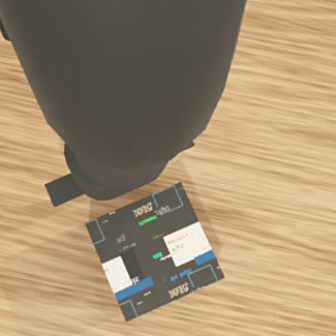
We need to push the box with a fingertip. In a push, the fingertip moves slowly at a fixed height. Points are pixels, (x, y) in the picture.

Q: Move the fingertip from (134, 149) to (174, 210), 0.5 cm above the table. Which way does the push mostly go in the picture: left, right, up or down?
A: down

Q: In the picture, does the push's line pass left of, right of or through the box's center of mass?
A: Right of it

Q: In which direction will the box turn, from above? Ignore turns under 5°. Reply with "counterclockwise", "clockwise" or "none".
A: clockwise
